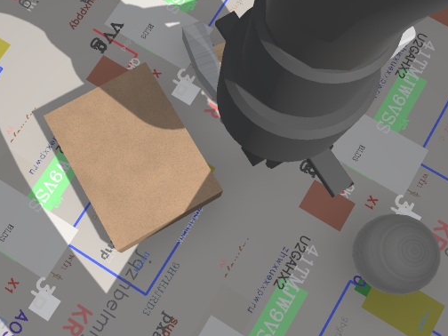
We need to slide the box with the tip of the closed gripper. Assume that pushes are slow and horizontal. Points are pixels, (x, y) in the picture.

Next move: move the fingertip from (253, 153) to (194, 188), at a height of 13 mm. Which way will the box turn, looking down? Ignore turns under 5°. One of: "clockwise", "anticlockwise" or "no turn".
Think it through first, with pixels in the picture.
In the picture, it goes mostly left.
The center of mass is at (133, 156).
The push's line passes below the center of mass.
Pushing left, below the center of mass, turns it clockwise.
Answer: clockwise
